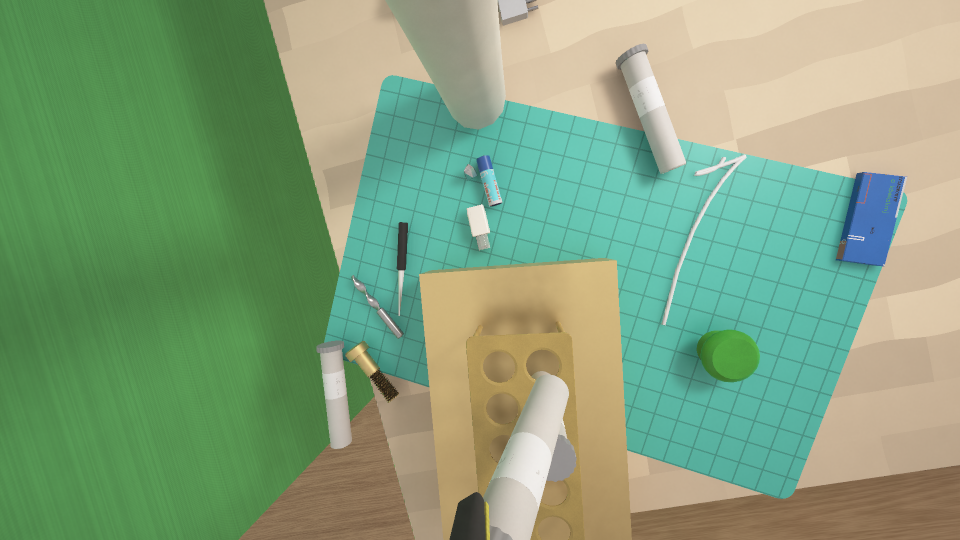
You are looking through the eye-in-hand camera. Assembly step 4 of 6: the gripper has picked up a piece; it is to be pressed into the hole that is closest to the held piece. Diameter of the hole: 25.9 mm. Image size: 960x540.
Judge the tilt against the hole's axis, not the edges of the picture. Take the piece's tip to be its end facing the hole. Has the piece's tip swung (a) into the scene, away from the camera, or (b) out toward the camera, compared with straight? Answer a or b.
b
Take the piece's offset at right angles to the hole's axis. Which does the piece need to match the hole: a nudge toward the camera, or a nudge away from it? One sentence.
It needs a nudge away from the camera.
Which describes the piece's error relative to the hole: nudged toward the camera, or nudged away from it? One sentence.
It's nudged toward the camera.
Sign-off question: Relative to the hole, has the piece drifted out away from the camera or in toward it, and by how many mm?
In toward the camera, 1.3 mm
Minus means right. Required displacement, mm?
3.1 mm
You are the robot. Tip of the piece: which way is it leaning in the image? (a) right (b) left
a
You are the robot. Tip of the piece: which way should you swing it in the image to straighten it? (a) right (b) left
b
